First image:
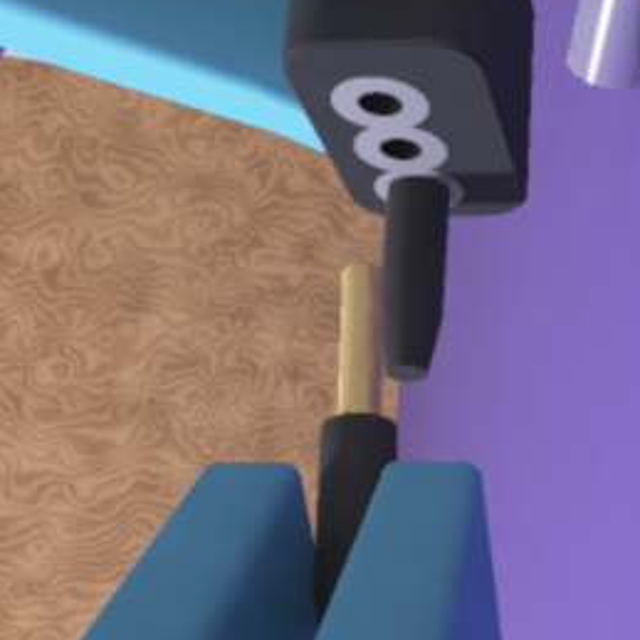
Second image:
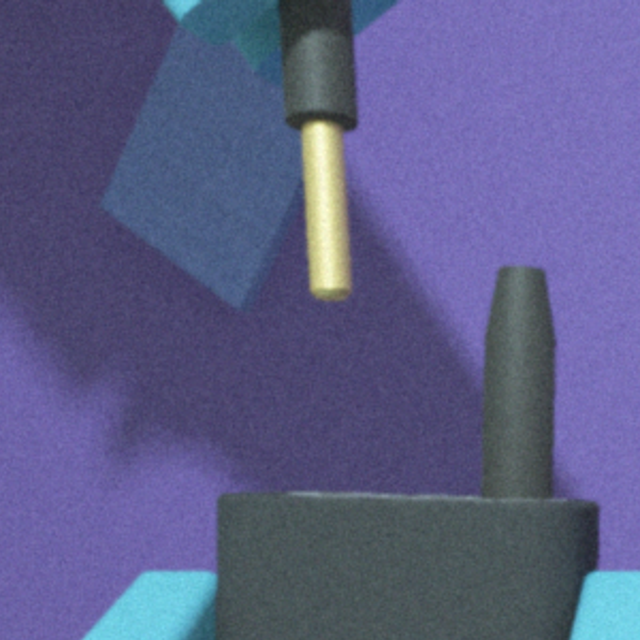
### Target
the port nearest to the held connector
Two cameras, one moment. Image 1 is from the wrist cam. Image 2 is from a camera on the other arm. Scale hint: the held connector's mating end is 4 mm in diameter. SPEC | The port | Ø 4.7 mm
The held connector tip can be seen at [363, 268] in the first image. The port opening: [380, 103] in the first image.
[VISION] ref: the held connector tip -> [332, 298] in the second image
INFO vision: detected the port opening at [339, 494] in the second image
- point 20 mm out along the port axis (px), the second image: [342, 296]
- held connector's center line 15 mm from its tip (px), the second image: [323, 152]
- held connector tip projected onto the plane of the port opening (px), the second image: [329, 494]
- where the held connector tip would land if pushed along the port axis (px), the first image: [378, 97]
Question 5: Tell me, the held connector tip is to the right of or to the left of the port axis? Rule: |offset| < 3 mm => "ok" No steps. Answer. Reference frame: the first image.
ok
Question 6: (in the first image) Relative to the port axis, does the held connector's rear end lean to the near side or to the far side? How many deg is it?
6.9° to the near side
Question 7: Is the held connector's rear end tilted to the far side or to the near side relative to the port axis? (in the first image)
near side
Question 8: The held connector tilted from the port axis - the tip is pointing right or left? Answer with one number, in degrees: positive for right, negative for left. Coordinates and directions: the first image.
-2.6
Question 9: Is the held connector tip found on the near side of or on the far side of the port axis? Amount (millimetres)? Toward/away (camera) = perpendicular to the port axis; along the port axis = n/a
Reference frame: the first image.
1 mm to the near side
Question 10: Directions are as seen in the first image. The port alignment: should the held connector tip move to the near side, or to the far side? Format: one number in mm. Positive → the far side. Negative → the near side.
1
